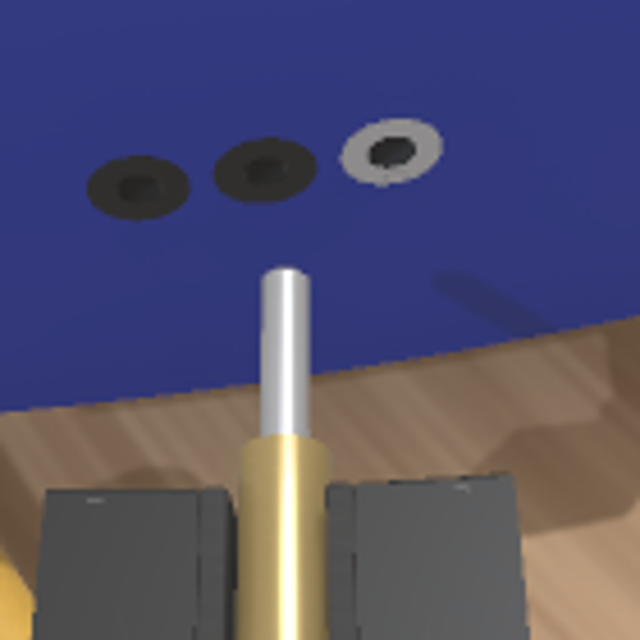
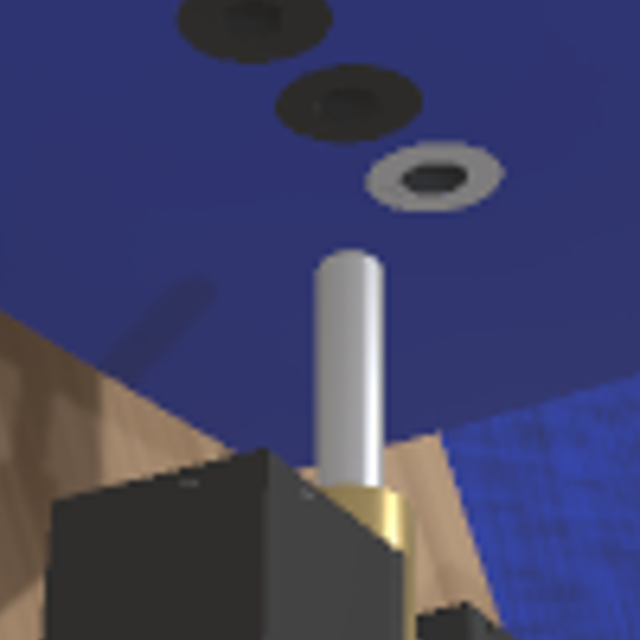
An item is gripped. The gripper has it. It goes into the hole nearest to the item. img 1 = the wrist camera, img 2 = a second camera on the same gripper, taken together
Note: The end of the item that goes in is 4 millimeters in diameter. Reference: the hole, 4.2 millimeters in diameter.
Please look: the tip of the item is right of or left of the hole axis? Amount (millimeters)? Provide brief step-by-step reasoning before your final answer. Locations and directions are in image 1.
Leading end at (285, 276), hole at (265, 171)
Gap along the axis ≈ 11.4 mm
Pushed straight in, it lands at (271, 177)
Its miss has a component of 5.2 px right
Scale that way ≈ 10.89 px/mm
Offset = 5.2 / 10.89 = 0.5 mm
Answer: right, 0.5 mm
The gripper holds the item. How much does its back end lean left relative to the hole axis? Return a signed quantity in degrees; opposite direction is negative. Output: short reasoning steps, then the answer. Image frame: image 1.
Leading end at (285, 276)
30 mm back along its center line: (284, 588)
If it were straight, that would be at (334, 584)
The difference has a component of 50.0 px left
At about 13.27 px/mm, that's 50.0 / 13.27 = 3.8 mm
Its back end leans asin(3.8 / 30) = 7° that way, so its leading end points right
Answer: 7
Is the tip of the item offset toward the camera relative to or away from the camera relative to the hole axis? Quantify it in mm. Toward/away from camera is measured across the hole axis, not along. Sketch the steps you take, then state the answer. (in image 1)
Image 1: leading end at (285, 276), hole at (265, 171)
Image 2: leading end at (350, 262), hole at (349, 104)
Let g be the gap along the axis, d the offset away from image 1's camera, and s the offset to the right in image 1
s ≈ 0.5 mm
In image 1 it looks 9.4 mm out along the axis: 0.78 g + 0.63 d = 9.4
In image 2 it looks -0.6 mm across the axis (right is positive): -0.9 d + 0.44 s = -0.6
Solving: g = 11.3 mm, d = 0.9 mm
Answer: away, 0.9 mm
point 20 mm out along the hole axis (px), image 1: (291, 352)
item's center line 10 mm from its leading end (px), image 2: (350, 397)
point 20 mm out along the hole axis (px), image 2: (369, 379)
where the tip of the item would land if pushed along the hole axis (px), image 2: (340, 111)
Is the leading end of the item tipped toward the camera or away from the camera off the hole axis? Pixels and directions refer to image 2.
away
